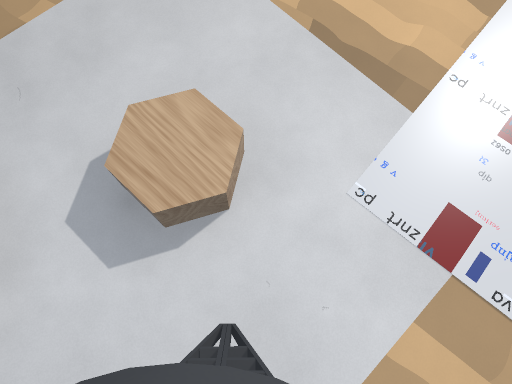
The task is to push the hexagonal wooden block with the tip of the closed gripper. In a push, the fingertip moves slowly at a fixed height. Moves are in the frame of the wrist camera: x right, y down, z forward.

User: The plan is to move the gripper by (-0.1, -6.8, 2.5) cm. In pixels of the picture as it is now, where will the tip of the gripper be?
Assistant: (230, 176)

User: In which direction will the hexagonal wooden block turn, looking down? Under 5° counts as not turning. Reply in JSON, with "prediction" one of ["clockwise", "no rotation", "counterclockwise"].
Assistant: {"prediction": "counterclockwise"}

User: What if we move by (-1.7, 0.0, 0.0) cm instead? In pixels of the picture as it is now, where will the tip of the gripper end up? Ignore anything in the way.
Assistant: (189, 328)

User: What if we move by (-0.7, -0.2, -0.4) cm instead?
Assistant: (210, 328)

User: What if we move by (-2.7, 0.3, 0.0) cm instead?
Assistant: (167, 334)

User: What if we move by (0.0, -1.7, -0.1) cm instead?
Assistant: (227, 291)

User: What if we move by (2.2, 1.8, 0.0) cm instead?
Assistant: (277, 369)

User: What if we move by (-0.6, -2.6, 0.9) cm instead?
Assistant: (216, 264)
